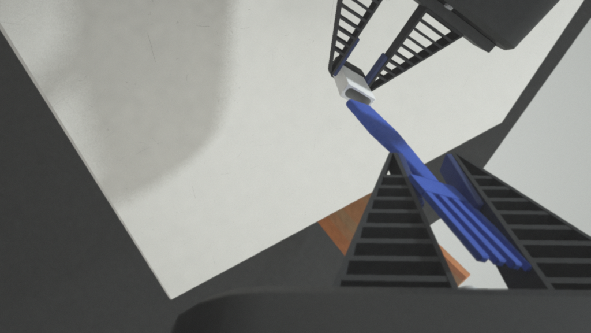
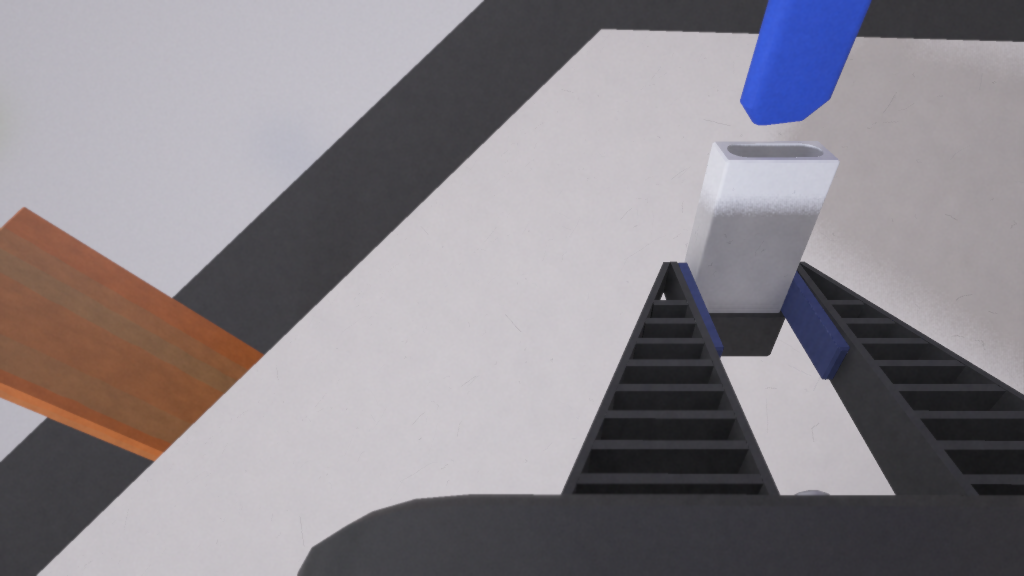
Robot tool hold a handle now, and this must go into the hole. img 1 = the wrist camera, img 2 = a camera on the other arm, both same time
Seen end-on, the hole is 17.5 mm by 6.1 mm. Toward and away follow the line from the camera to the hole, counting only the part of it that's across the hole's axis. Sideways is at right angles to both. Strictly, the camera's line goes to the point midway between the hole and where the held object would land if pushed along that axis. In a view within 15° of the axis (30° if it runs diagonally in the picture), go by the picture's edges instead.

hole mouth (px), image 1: [357, 97]
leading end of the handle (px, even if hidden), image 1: [356, 104]
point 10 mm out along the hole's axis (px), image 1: [361, 104]
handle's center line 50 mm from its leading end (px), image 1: [389, 139]
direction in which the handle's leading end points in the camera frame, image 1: [-0.13, -0.49, 0.86]
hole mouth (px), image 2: [774, 150]
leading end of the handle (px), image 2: [778, 119]
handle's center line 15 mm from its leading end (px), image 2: [807, 35]
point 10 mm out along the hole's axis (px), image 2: [791, 96]
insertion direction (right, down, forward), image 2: [0.01, 0.79, 0.62]
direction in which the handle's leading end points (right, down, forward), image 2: [0.04, 0.68, 0.73]
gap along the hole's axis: 5.0 mm
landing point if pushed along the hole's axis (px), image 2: [770, 144]
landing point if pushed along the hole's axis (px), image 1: [355, 100]
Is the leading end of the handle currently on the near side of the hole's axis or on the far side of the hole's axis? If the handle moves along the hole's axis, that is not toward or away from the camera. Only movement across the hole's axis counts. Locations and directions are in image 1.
far side
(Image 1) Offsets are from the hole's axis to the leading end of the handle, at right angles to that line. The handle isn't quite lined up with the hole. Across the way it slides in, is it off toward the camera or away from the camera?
away
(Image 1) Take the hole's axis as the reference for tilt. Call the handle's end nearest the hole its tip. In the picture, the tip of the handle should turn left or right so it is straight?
right
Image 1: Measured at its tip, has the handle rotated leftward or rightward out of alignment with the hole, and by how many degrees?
Leftward, 8°
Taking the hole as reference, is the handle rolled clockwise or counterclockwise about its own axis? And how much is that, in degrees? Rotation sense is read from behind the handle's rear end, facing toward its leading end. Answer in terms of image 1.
counterclockwise, 9 deg
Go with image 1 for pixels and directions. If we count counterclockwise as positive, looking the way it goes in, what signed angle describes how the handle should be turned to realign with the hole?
-9°
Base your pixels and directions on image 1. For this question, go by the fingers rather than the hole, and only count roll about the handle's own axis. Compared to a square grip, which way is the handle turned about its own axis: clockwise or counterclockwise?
clockwise
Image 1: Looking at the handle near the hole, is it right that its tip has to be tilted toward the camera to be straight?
Yes
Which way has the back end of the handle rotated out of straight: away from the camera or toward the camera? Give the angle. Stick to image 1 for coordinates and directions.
Toward the camera, 3°
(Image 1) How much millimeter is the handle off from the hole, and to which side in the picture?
2.1 mm to the left
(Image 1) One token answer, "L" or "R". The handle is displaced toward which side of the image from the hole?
L
